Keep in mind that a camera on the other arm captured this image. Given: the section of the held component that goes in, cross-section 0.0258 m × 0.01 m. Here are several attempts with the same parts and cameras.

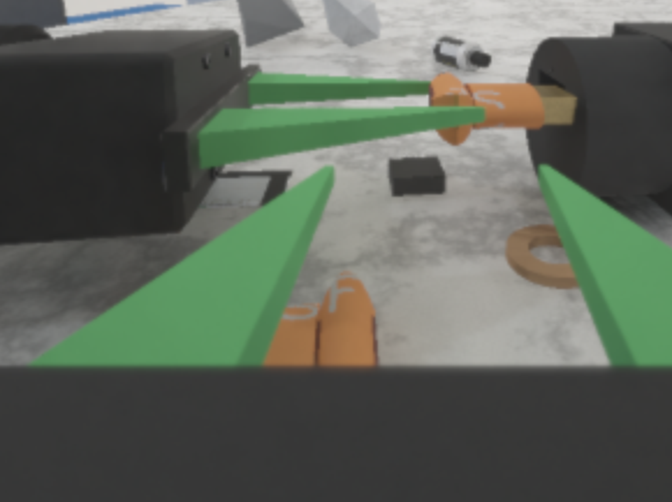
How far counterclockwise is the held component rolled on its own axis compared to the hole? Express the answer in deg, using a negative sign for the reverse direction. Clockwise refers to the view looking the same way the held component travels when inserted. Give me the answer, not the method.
7
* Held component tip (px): [565, 104]
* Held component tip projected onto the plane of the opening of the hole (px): [570, 104]

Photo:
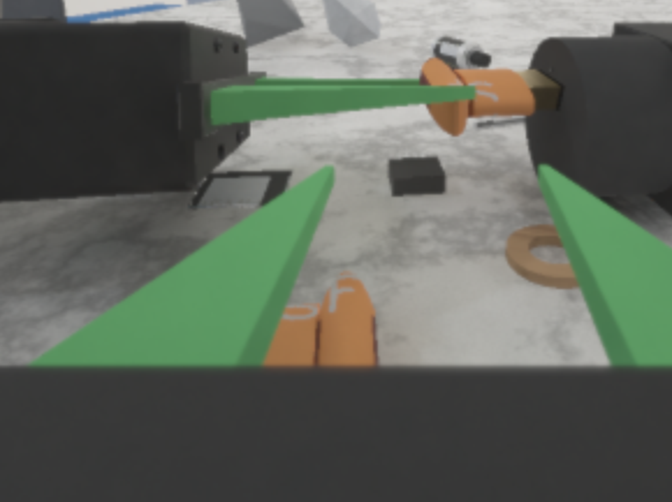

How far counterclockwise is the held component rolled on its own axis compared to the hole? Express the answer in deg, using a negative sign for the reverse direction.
0
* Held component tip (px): [547, 89]
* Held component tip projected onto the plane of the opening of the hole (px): [550, 89]

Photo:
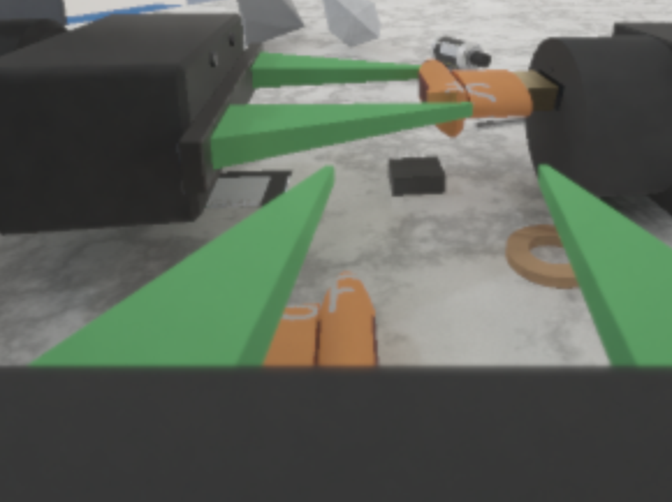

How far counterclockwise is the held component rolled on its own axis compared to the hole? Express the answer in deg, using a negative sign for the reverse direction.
0
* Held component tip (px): [545, 90]
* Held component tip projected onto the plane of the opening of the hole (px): [549, 90]

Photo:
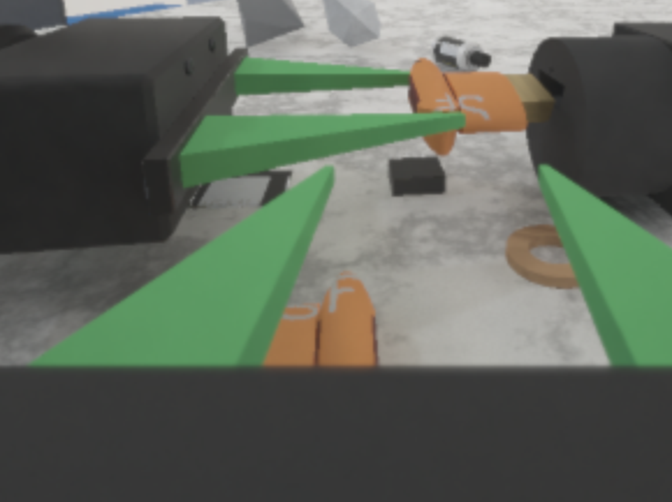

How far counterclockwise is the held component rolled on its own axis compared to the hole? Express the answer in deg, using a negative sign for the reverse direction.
-8
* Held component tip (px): [541, 98]
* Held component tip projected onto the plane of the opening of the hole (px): [559, 97]

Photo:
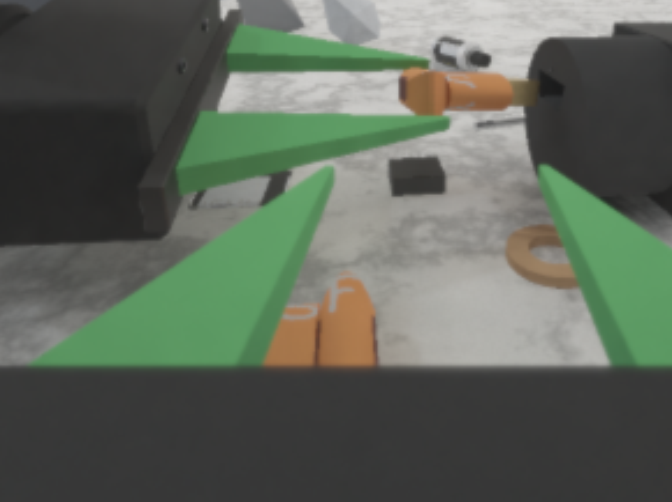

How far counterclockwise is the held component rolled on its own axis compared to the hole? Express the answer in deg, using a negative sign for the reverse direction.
13
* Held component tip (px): [528, 91]
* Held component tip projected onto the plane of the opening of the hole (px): [552, 90]

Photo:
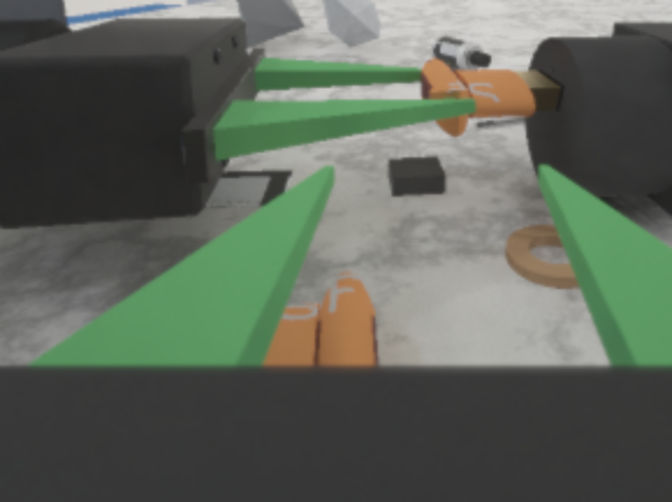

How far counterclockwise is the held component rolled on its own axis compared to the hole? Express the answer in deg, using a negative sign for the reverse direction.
0
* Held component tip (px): [547, 90]
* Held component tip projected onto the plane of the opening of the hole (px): [549, 90]

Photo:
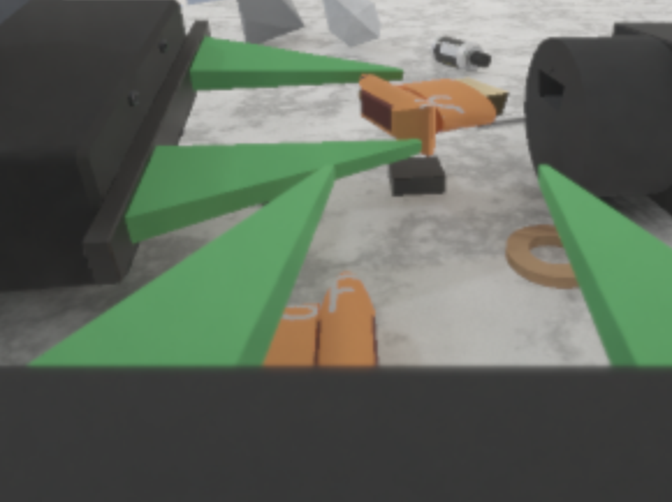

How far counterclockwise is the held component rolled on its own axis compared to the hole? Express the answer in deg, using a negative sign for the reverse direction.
1
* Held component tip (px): [488, 96]
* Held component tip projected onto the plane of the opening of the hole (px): [546, 94]

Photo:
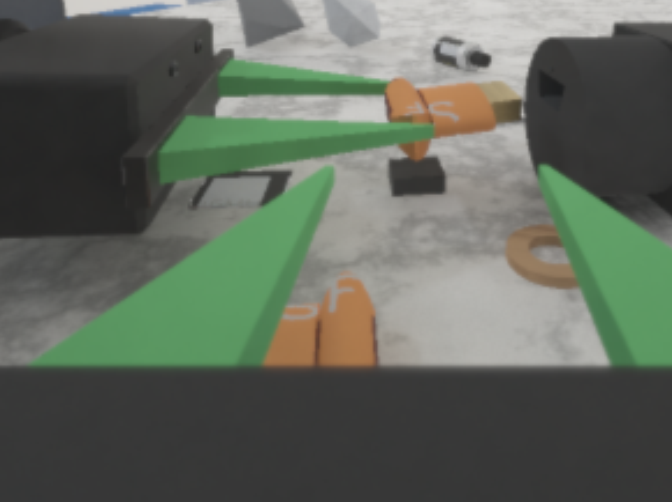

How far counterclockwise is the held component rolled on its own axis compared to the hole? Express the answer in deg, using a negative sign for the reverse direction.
0
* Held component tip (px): [512, 100]
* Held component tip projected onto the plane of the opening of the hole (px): [549, 99]
